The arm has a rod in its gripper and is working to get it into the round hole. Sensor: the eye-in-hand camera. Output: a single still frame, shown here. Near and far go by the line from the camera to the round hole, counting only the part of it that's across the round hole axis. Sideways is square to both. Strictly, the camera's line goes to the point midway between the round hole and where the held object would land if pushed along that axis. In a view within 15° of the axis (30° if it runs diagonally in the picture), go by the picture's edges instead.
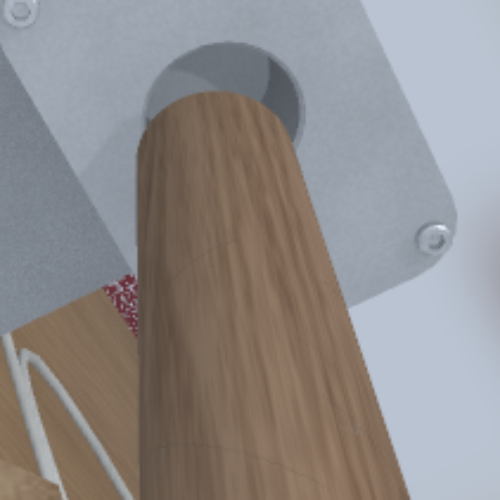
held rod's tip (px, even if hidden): (213, 157)
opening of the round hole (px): (223, 120)
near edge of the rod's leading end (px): (188, 103)
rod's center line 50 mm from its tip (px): (249, 374)
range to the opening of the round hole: 17.0 cm
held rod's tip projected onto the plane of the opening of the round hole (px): (198, 123)
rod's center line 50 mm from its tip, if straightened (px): (302, 360)
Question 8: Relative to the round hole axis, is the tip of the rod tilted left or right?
right
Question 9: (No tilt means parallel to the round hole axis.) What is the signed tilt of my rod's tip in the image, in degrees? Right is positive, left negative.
6°
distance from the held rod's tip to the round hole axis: 3.8 mm
